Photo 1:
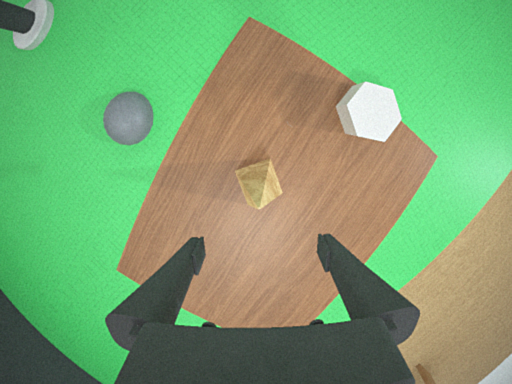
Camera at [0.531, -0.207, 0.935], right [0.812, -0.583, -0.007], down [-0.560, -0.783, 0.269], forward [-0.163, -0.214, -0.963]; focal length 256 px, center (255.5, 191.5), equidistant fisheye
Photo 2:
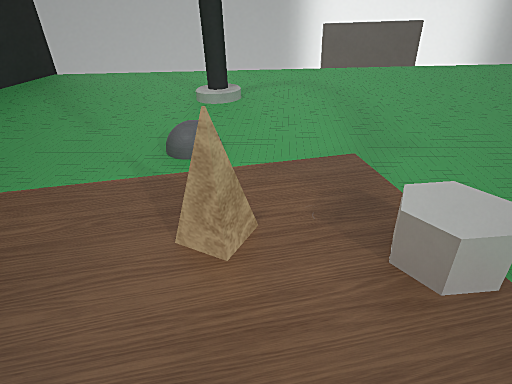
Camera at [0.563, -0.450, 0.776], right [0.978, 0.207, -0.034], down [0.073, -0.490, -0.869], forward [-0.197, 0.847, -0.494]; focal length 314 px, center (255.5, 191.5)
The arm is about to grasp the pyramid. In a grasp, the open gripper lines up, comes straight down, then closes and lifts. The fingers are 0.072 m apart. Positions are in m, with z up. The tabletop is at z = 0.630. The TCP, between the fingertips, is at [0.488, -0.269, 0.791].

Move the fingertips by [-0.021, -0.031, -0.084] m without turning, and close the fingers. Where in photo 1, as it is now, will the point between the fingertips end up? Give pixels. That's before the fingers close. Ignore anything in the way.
[261, 239]

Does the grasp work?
No.

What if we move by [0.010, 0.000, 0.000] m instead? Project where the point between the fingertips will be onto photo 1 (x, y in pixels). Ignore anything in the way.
[273, 237]

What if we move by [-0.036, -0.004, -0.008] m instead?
[221, 269]

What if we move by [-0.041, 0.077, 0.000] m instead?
[137, 185]

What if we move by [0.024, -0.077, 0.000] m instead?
[345, 299]

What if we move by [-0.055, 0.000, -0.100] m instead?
[217, 227]

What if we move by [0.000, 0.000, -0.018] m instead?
[260, 233]

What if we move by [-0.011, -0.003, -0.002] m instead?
[250, 256]

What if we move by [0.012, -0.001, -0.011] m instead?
[276, 230]
